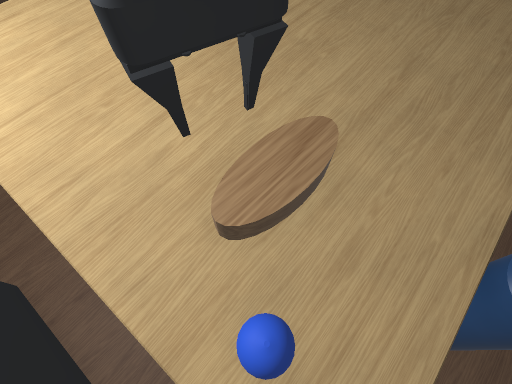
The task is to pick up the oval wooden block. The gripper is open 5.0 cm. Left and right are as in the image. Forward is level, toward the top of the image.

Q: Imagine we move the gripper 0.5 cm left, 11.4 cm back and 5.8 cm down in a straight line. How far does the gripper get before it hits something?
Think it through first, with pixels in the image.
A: Path of the gripper's tip: (218, 120) to (210, 283)
Height above the table: 12.3 cm to 6.4 cm
Nothing is in the way.
Answer: All the way
